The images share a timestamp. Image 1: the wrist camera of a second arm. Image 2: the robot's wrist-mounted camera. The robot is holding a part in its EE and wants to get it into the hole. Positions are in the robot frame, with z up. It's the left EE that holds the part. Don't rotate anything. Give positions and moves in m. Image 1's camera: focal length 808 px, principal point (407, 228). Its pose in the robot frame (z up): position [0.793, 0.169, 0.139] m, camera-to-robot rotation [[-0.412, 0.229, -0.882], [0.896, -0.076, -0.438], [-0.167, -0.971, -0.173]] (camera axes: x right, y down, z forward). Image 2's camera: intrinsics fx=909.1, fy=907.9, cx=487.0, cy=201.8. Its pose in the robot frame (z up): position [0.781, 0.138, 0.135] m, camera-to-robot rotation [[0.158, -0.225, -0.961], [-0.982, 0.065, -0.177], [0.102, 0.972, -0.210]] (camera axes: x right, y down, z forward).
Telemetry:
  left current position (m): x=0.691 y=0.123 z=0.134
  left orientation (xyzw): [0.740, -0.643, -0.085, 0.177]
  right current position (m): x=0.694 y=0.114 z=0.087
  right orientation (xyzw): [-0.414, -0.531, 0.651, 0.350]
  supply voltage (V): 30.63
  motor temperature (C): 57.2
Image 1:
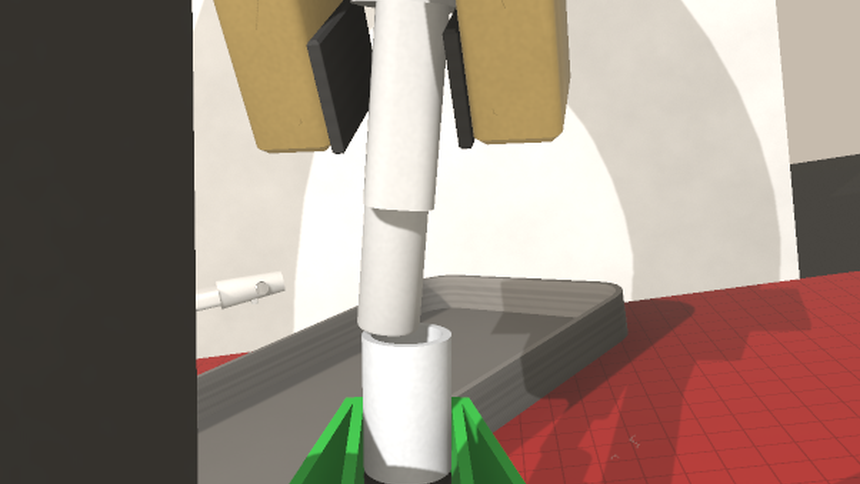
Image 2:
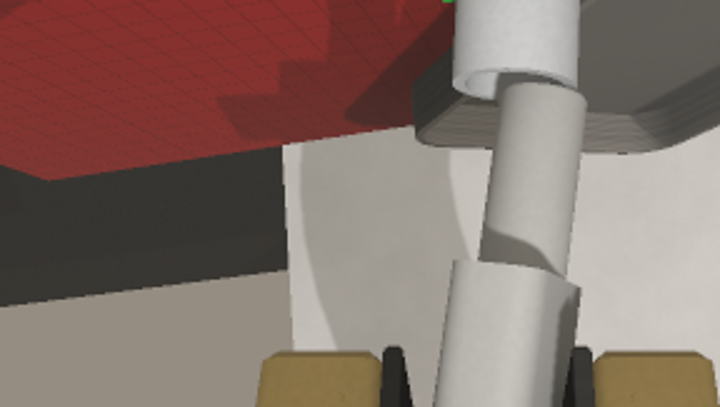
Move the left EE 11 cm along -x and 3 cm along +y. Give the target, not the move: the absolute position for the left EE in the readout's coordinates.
x=0.581 y=0.153 z=0.134

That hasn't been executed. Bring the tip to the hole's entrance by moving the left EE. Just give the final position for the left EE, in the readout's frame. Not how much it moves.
x=0.692 y=0.126 z=0.133
